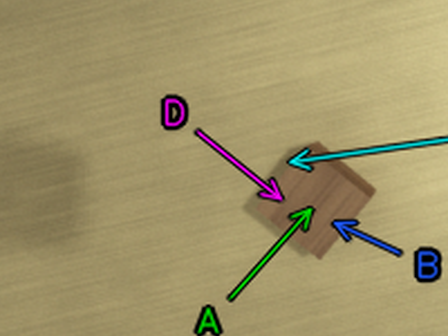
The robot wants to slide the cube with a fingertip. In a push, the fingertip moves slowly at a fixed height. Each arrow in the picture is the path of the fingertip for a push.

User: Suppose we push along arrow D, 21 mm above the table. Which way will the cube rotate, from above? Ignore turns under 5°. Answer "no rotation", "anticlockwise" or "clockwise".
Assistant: anticlockwise

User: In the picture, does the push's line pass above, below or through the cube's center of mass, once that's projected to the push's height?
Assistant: Below it

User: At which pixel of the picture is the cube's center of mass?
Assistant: (319, 198)

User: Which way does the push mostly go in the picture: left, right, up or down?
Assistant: right

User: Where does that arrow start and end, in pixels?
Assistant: From (197, 132) to (280, 198)
